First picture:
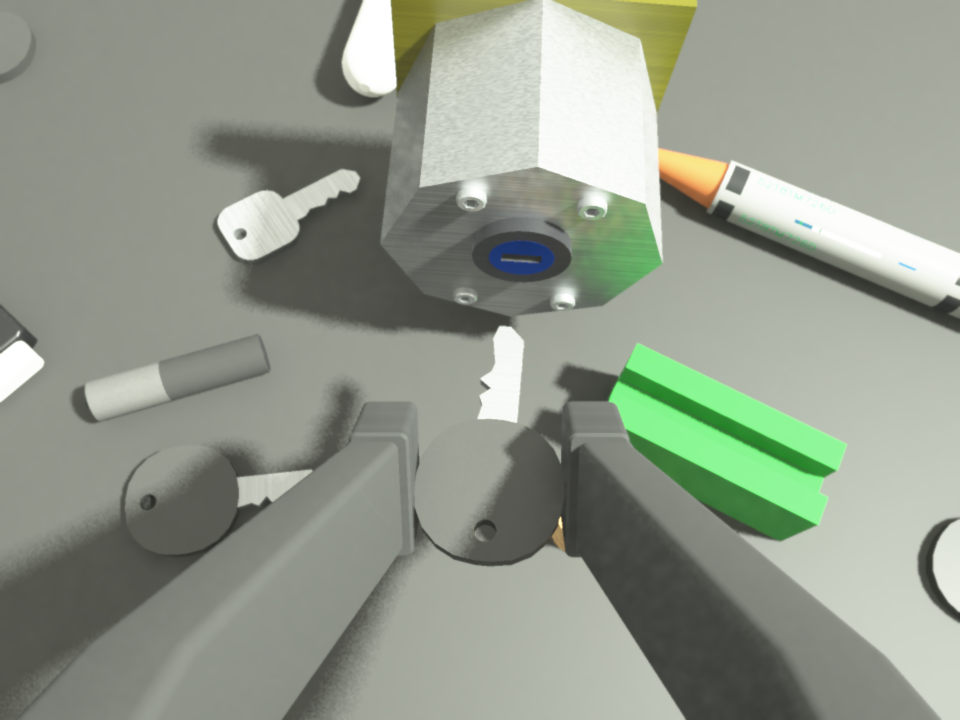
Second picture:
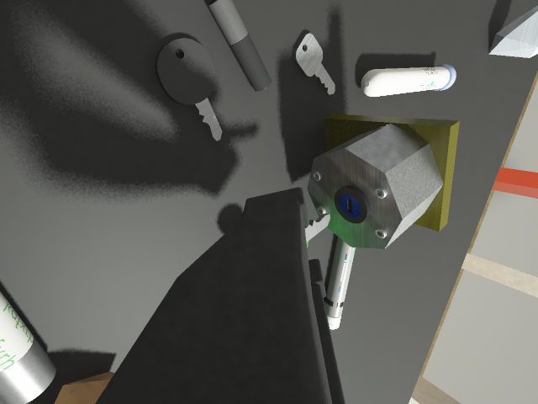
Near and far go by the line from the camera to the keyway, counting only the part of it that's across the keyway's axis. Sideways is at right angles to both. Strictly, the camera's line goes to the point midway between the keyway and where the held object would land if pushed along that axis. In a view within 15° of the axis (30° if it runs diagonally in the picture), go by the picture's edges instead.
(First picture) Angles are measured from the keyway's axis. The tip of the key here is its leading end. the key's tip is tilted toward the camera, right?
no
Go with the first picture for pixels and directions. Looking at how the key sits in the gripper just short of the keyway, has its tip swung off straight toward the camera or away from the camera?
Its tip has swung 5.9° away from the camera.
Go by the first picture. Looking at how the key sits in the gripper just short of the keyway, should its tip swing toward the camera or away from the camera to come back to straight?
Its tip should swing 5.9° toward the camera.
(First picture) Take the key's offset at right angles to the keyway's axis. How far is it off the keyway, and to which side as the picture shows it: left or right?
2.8 mm to the left
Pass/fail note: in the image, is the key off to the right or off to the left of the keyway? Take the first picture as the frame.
Off to the left
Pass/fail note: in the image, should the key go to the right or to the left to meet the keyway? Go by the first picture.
To the right
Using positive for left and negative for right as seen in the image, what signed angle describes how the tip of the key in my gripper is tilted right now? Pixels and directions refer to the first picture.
-2.6°
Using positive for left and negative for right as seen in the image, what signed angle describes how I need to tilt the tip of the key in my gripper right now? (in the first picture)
2.6°
